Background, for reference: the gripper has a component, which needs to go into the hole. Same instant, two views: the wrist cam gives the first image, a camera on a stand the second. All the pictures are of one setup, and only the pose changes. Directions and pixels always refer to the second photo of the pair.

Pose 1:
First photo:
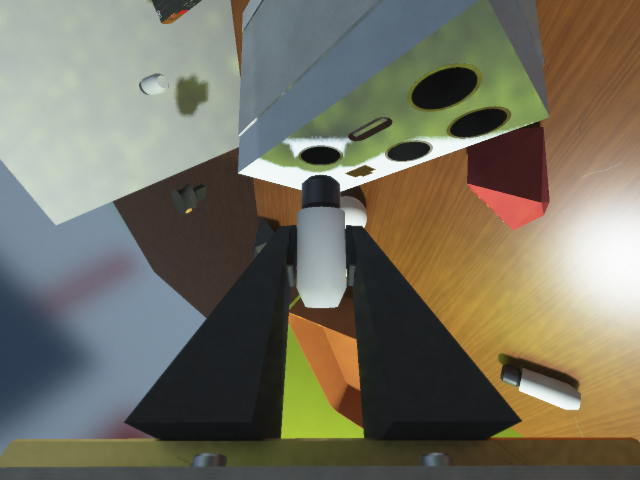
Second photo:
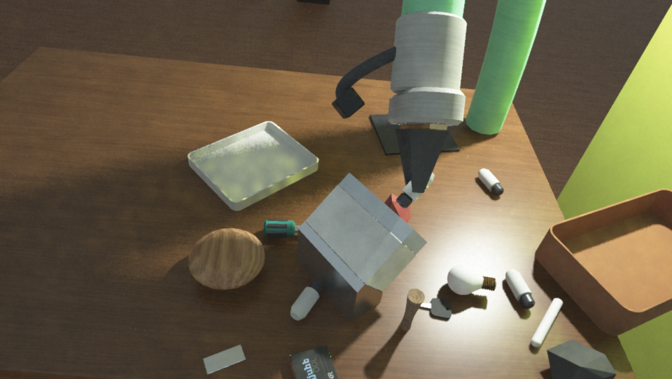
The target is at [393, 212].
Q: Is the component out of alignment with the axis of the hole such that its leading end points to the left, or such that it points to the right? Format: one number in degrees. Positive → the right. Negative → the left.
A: 0

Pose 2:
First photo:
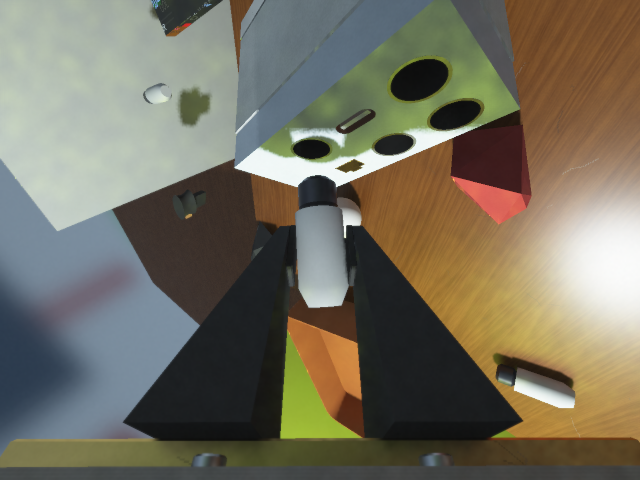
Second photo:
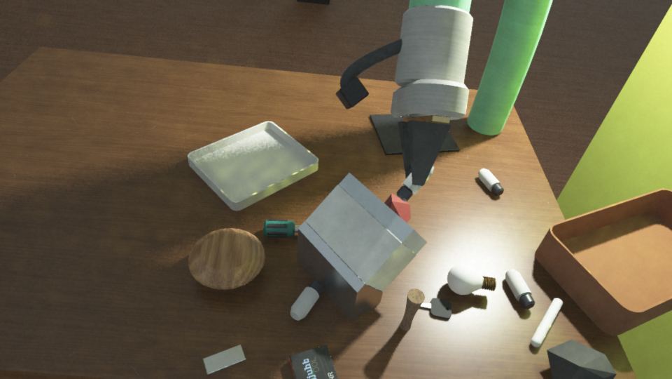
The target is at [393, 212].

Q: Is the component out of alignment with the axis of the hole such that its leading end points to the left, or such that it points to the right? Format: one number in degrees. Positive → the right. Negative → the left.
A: 1

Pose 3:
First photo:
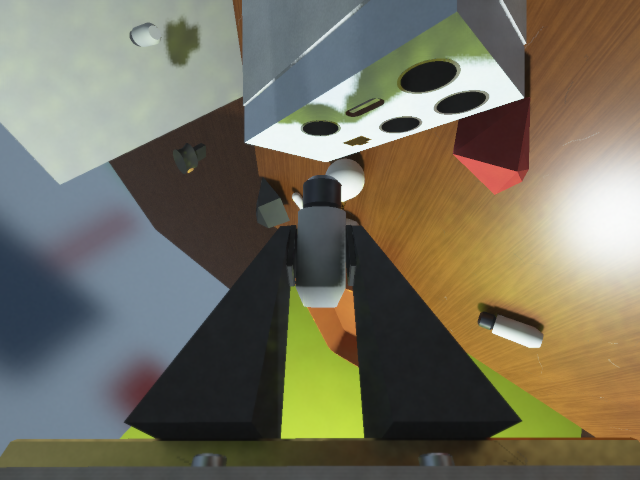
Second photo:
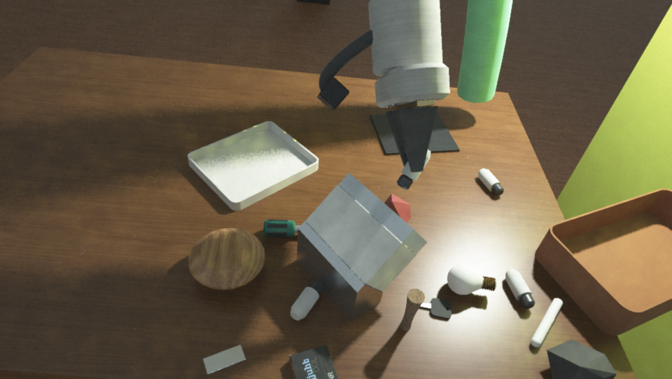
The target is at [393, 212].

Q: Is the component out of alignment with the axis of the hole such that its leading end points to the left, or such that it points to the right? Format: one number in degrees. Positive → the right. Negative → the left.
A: 9

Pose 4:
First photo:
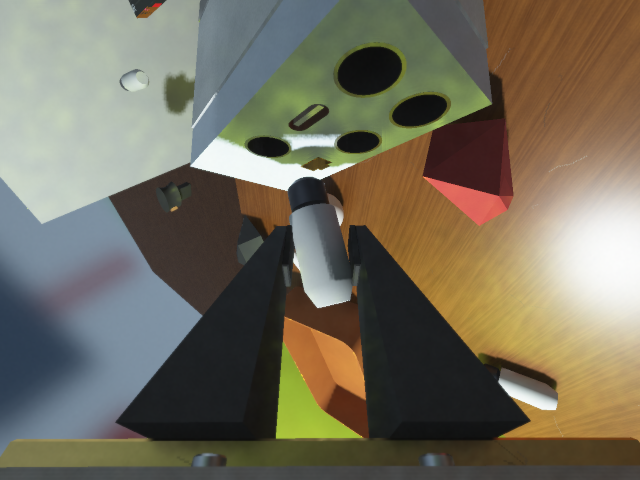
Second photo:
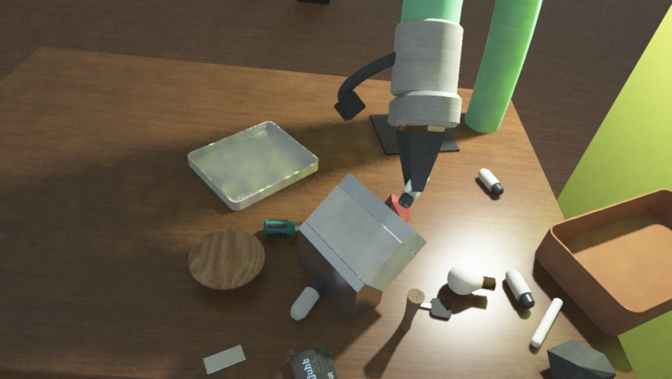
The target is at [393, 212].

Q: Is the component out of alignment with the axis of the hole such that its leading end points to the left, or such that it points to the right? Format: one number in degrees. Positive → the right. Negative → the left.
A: 9

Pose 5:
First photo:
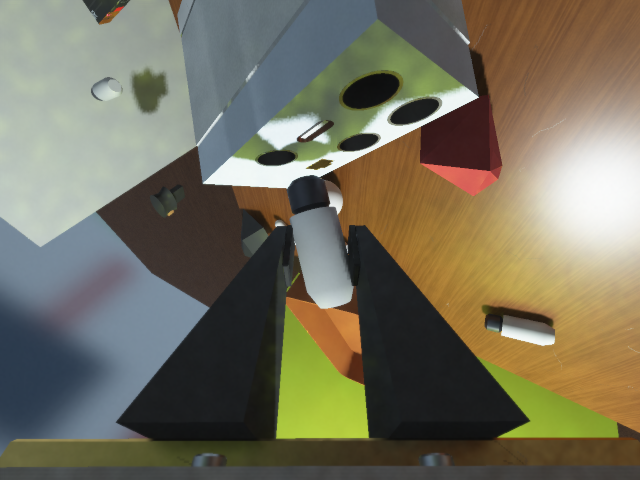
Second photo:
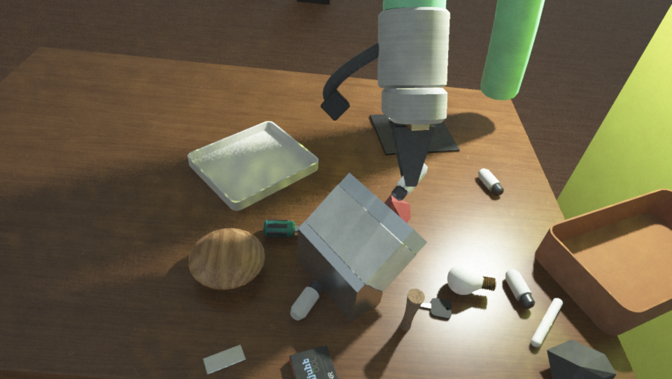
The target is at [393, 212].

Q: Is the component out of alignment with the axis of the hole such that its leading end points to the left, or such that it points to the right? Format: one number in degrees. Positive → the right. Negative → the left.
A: 2

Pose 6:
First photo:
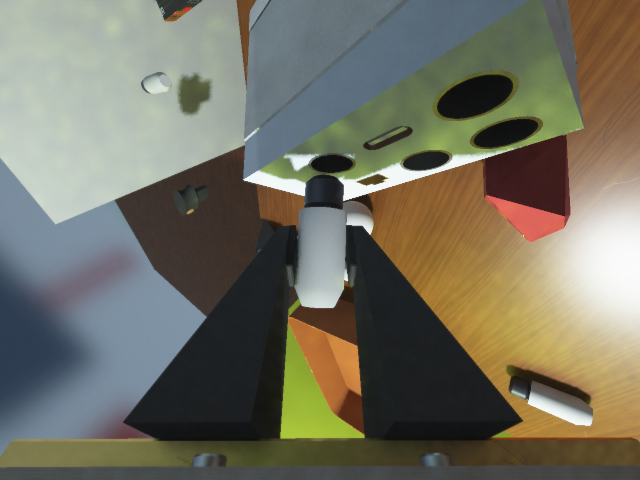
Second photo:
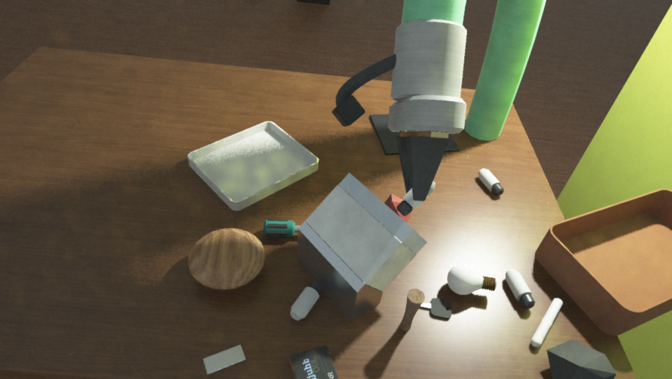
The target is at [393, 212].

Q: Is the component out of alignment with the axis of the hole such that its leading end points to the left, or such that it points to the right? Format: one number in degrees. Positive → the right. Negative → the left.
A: -1
